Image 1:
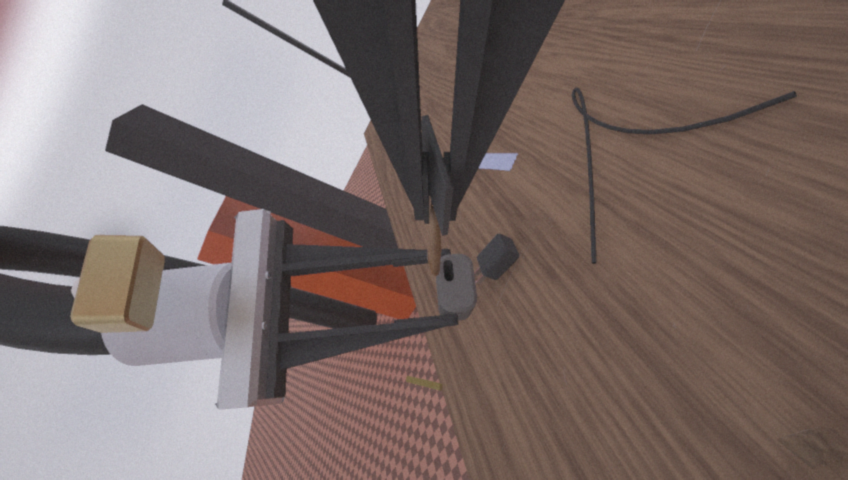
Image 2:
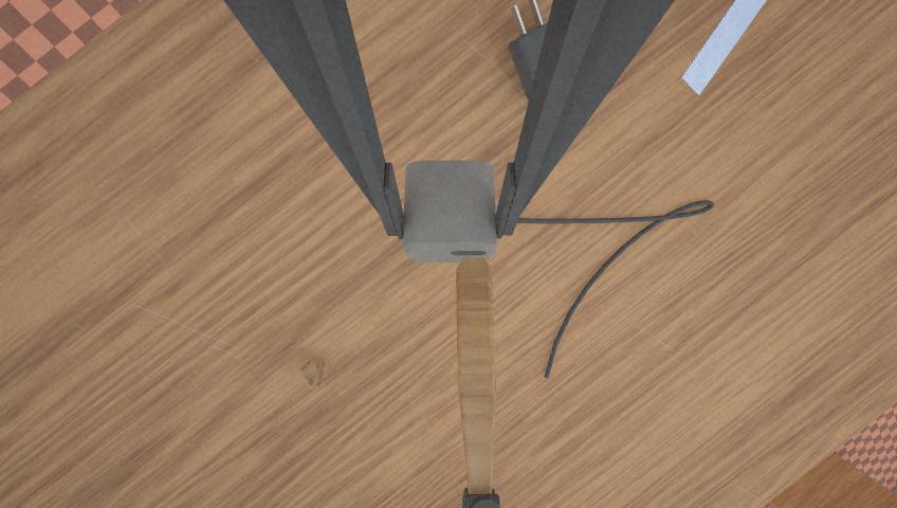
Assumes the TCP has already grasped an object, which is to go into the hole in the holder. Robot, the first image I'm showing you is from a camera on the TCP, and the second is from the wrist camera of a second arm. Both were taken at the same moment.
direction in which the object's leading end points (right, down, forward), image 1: [0.02, 0.37, 0.93]

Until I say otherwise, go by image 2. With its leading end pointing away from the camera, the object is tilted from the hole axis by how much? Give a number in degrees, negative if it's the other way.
0
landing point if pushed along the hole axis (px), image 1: (433, 269)
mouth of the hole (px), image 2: (468, 253)
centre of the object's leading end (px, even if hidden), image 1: (433, 267)
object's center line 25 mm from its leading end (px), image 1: (433, 254)

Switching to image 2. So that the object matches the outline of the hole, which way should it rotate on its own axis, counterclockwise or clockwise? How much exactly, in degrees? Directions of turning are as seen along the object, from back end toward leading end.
11° clockwise
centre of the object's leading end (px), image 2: (473, 258)
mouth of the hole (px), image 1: (448, 270)

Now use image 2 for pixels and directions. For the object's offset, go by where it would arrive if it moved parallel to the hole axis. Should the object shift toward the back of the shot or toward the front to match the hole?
Toward the back
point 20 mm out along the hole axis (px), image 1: (449, 261)

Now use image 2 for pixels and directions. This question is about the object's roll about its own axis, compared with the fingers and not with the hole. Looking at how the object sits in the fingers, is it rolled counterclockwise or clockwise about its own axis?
counterclockwise
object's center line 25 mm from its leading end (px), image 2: (475, 324)
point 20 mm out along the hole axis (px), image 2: (469, 301)
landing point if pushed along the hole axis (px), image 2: (473, 246)
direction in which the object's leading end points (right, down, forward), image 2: [-0.01, -0.96, 0.27]

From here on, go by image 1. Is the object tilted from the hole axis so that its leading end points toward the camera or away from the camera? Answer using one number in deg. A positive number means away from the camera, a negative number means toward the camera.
-1

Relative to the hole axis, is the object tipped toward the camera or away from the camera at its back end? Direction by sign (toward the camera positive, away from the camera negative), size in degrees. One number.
-1
